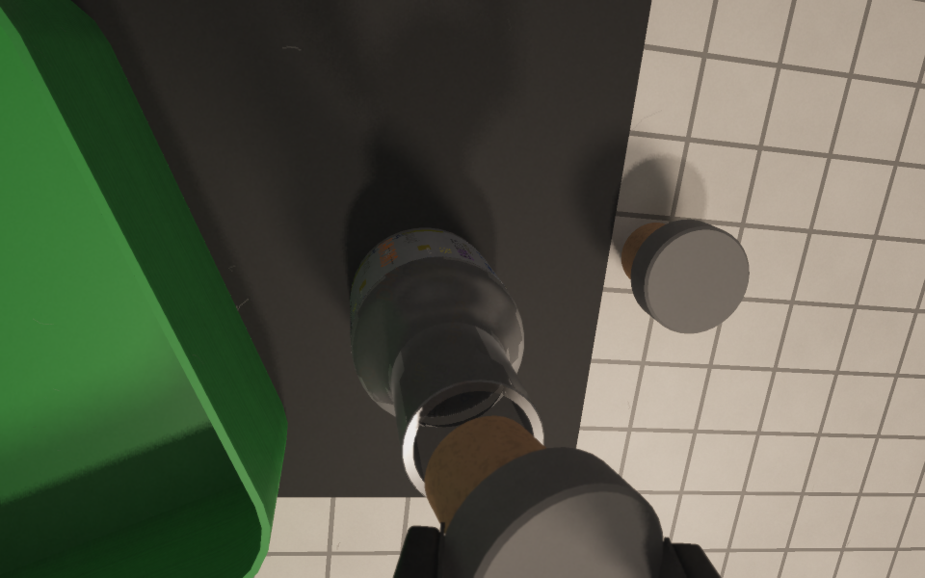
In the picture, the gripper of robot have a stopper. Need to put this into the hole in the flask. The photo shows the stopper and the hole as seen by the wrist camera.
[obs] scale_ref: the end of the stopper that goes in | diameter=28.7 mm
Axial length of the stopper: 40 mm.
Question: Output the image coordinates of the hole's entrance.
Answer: (474, 447)
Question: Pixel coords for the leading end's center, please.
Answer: (481, 470)
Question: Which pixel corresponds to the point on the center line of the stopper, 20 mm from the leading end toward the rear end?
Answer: (521, 522)
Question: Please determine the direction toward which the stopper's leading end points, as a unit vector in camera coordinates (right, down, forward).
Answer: [-0.39, -0.29, 0.87]
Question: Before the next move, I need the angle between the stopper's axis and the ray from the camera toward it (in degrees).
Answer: 40.2
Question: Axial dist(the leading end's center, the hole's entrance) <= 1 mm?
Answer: no
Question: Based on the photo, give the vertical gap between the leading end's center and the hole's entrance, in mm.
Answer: 9.8
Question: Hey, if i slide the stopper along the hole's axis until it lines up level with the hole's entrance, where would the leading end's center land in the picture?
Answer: (473, 448)
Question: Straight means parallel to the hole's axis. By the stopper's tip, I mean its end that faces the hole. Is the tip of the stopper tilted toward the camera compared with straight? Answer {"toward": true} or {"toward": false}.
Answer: {"toward": true}
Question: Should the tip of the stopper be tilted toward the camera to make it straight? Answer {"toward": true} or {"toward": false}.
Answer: {"toward": false}
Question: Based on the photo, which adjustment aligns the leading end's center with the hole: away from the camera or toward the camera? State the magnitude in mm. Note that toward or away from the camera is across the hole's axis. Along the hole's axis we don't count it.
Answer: 0.2 mm toward
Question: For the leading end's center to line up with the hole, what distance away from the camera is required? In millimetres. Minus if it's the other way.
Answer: -0.2
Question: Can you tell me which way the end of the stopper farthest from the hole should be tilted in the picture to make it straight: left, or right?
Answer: Left
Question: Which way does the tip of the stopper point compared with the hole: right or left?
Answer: Left
